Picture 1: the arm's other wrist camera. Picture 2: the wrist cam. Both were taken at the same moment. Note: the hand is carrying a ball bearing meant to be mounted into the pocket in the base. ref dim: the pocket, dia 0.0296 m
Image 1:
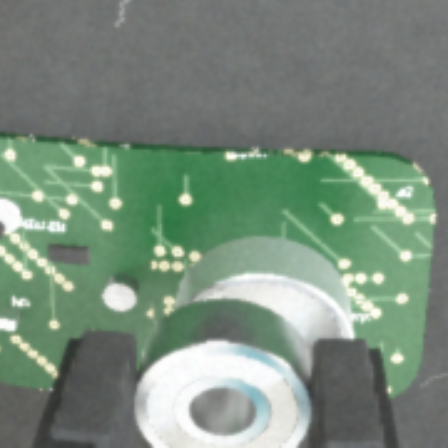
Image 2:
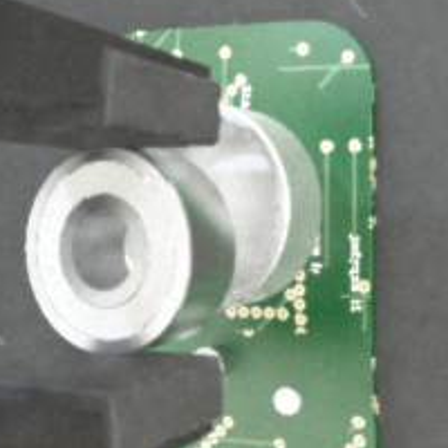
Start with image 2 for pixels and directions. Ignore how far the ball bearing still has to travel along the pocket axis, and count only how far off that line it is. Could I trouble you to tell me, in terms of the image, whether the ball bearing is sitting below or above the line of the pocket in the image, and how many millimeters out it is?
Below, 5.6 mm
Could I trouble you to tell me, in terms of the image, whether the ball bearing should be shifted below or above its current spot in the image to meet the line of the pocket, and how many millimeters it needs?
Above, 5.6 mm
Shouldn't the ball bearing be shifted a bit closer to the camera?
Yes
